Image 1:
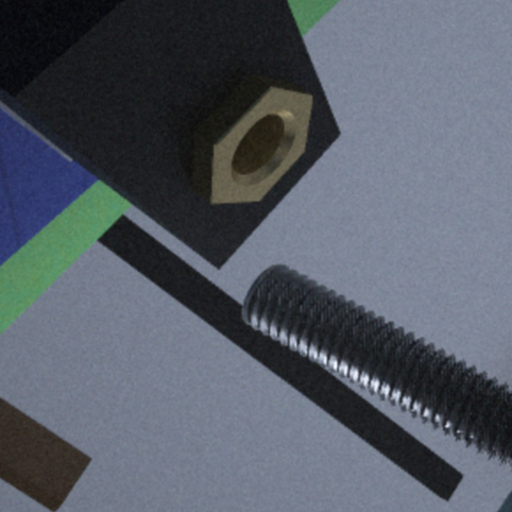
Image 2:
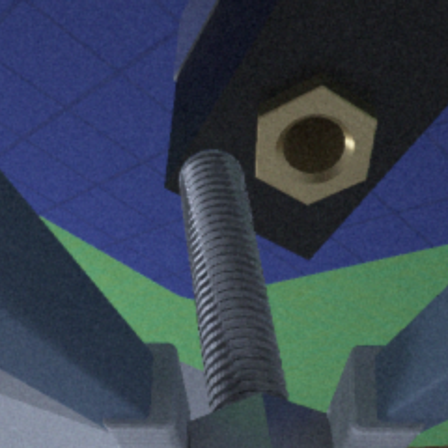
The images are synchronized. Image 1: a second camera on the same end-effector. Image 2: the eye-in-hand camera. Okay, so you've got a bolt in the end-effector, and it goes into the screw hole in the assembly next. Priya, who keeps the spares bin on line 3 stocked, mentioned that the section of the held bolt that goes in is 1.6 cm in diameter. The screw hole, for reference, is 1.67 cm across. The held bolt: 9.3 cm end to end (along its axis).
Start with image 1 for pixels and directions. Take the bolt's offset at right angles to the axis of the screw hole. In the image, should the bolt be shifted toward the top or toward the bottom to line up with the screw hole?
Toward the top
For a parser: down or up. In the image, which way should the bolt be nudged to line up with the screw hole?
up
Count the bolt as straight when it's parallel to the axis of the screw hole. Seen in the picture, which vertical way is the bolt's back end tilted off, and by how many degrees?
Up, 8°
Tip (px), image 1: [264, 293]
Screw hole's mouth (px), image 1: [264, 148]
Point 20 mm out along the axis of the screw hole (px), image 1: [330, 194]
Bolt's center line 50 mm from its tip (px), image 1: [454, 396]
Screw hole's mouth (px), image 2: [314, 150]
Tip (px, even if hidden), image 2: [210, 176]
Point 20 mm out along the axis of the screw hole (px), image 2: [317, 198]
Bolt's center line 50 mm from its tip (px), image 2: [235, 328]
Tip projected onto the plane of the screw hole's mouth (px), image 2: [213, 129]
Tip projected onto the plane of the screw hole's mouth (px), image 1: [200, 245]
